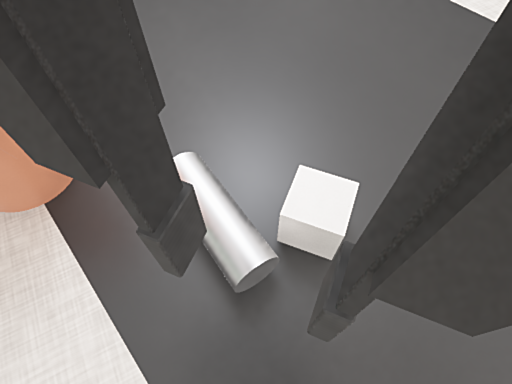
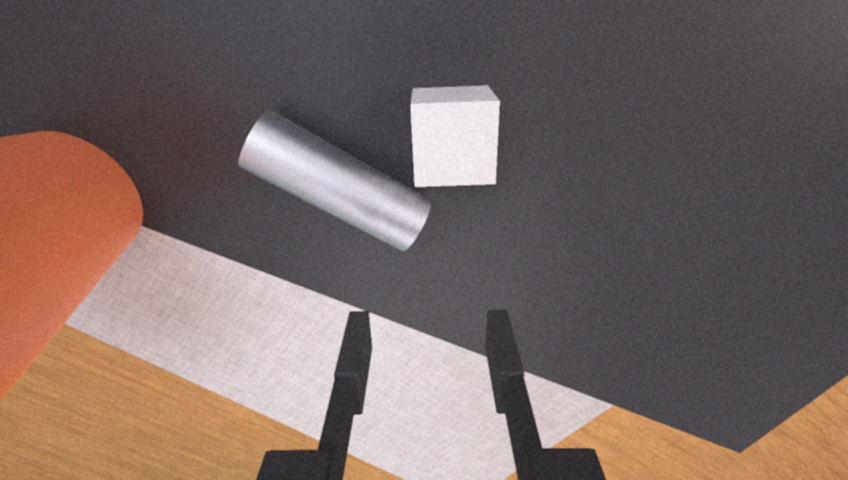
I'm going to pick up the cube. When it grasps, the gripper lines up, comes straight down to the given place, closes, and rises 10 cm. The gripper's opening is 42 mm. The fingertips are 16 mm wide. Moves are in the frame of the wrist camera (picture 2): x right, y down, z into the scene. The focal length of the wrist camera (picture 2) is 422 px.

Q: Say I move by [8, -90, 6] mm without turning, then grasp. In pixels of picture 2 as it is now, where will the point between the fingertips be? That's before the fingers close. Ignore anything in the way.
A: [449, 89]

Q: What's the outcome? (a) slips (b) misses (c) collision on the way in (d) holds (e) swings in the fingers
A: d

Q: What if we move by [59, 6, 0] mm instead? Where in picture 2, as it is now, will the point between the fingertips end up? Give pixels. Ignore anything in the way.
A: [590, 345]

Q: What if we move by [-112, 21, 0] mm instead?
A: [121, 387]

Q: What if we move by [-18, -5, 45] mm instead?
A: [390, 298]

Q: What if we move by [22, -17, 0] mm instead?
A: [488, 284]

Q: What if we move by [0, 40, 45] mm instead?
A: [427, 393]

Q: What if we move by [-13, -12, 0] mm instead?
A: [393, 296]

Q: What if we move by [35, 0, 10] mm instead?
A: [518, 324]
